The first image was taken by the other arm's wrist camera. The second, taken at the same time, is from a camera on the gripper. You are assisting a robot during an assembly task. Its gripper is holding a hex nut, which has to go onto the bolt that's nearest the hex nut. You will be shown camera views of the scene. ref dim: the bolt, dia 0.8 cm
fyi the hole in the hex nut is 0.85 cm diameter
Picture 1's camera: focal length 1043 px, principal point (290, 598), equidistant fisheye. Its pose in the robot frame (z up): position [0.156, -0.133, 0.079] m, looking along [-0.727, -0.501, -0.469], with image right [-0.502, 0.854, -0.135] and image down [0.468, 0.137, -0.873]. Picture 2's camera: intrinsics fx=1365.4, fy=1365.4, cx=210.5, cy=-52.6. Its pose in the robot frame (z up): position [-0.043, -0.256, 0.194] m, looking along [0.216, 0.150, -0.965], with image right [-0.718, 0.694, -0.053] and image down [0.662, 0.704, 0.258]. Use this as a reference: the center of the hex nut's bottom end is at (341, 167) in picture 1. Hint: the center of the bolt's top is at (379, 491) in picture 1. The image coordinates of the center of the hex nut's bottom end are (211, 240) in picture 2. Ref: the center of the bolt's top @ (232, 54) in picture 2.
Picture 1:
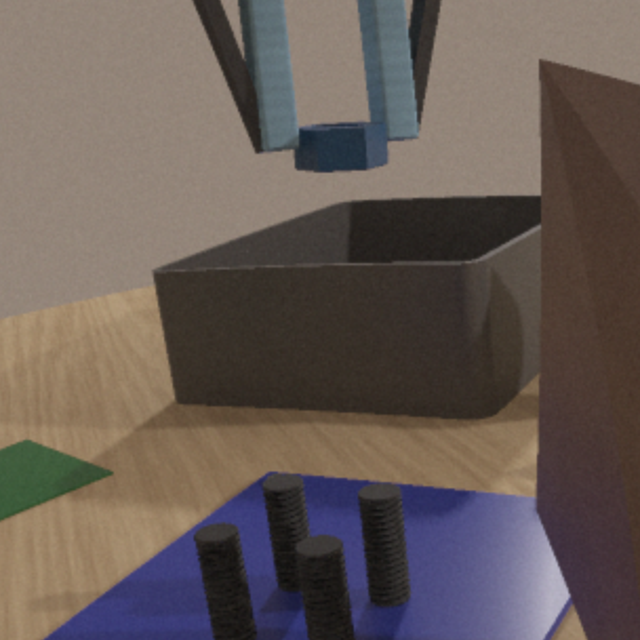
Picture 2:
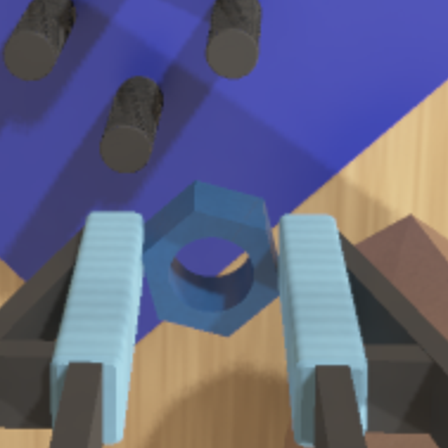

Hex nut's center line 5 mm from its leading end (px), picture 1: (339, 136)
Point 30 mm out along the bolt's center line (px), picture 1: (360, 325)
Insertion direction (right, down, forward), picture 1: [0.13, 0.87, 0.47]
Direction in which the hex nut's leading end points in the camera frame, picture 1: [0.08, 0.86, 0.50]
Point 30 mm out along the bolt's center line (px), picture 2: (222, 135)
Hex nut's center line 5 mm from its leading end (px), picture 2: (211, 265)
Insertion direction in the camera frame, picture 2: [0.05, -0.26, 0.96]
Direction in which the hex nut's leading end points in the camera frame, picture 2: [0.00, -0.30, 0.95]
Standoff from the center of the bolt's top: 56.5 mm
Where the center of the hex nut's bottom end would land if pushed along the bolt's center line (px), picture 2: (232, 59)
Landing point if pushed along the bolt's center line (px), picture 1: (380, 492)
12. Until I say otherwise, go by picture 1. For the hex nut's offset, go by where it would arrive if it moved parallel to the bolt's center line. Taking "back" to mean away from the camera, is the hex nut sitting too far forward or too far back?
too far forward
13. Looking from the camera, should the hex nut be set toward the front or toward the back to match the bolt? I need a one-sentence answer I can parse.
It should be set toward the back.
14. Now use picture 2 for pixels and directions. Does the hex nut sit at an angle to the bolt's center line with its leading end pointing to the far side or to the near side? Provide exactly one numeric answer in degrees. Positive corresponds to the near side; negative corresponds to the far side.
2
